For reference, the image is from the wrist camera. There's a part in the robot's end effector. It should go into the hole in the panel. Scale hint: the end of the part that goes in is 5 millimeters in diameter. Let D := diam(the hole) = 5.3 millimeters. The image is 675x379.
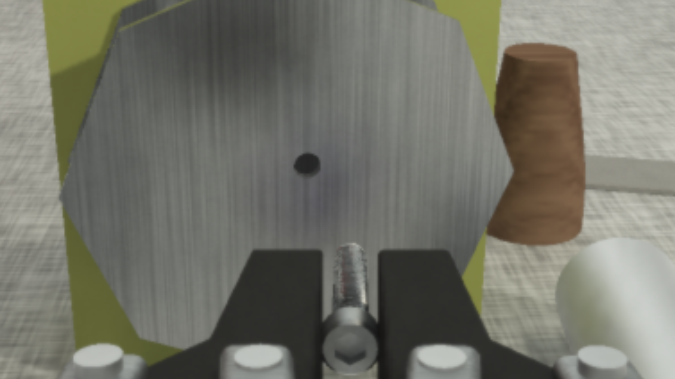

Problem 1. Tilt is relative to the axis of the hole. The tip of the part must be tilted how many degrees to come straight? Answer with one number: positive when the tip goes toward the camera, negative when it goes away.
+8.7°

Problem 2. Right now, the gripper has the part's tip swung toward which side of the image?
Right

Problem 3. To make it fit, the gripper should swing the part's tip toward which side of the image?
Left
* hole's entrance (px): (307, 165)
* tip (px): (350, 257)
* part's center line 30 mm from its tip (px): (350, 348)
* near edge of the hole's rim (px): (302, 154)
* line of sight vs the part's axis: 21.8°
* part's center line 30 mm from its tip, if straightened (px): (392, 367)
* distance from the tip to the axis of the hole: 1.5 mm
